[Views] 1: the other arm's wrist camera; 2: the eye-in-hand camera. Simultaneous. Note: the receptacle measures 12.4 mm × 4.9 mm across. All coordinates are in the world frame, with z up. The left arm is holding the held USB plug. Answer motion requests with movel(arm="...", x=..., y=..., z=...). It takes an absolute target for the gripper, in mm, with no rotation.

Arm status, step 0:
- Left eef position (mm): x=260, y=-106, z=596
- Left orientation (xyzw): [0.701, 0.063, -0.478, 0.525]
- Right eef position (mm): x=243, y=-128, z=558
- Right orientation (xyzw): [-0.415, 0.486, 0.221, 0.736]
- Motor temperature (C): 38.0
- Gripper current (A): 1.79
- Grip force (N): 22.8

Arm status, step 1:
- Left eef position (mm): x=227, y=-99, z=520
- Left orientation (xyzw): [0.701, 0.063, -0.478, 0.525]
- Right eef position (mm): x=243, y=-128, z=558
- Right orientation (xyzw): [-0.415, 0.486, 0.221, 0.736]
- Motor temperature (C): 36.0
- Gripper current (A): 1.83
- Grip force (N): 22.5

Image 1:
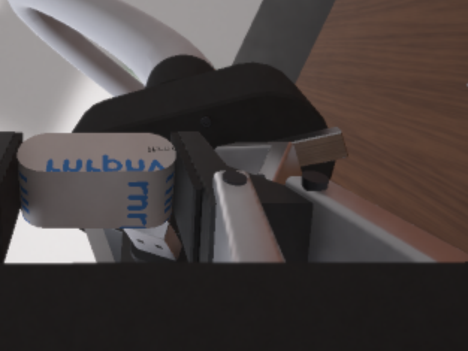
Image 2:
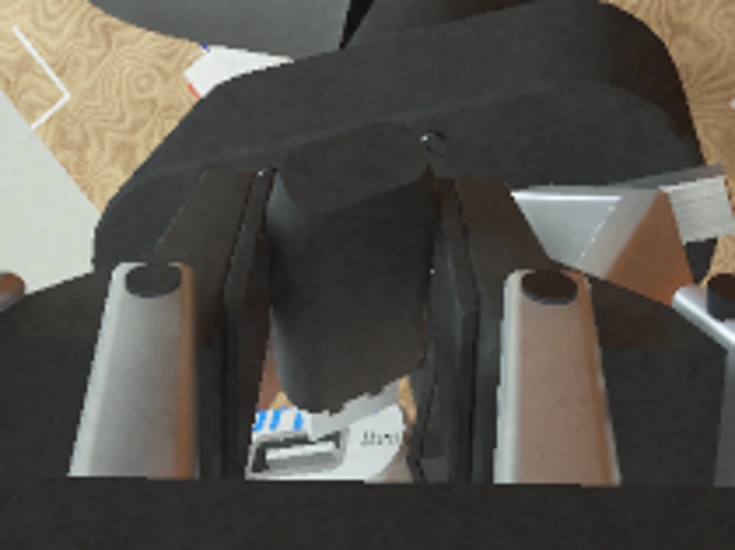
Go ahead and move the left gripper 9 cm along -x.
movel(arm="left", x=137, y=-99, z=520)
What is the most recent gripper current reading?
1.83 A
